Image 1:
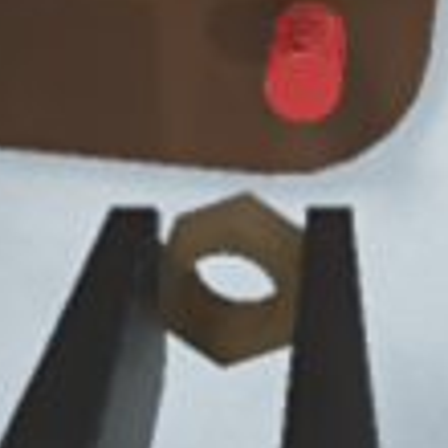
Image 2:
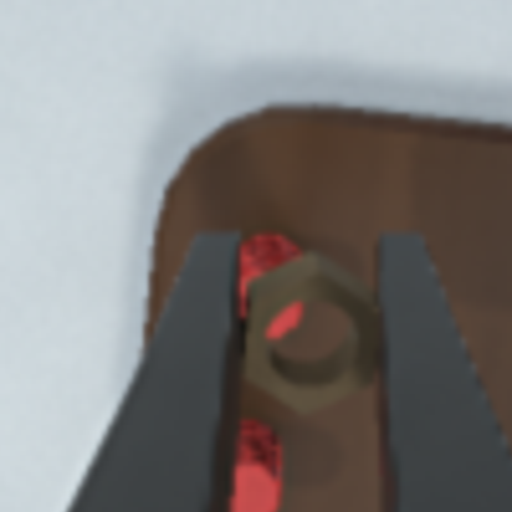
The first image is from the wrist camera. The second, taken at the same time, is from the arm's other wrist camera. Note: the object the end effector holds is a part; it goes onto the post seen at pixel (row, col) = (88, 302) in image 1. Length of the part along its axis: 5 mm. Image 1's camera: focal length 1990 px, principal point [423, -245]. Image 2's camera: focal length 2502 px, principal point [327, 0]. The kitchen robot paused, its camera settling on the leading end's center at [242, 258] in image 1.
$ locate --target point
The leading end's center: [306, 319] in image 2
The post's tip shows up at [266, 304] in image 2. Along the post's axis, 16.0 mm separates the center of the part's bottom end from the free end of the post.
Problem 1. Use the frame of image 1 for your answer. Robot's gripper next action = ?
Tilt the part's tail end 5° to the right, pivoting on its leading end. Shift the part 2.6 mm to the right and 5.3 mm toward the viewer. Then guide it straight on.
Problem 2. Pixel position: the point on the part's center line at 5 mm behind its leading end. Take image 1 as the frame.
[228, 298]
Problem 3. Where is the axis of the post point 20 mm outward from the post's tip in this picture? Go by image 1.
[285, 226]
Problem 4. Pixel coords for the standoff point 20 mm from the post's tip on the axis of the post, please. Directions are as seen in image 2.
[259, 401]
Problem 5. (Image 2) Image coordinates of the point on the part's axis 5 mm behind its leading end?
[312, 343]
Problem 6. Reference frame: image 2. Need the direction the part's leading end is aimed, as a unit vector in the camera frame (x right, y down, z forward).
[-0.10, -0.23, 0.97]
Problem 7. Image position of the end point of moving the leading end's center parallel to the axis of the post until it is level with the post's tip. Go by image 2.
[307, 247]
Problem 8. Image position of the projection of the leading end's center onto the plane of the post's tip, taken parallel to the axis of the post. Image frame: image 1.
[260, 145]
